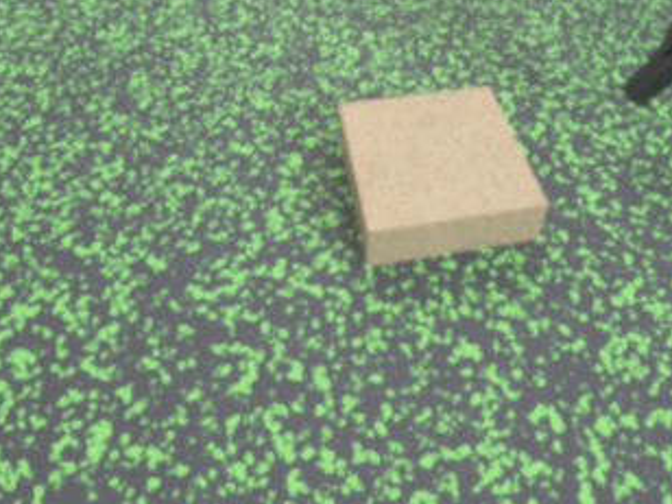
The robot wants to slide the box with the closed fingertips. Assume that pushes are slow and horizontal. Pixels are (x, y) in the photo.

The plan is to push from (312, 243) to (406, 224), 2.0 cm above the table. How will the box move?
It slides, and turns counterclockwise by about 20° (seen from above).
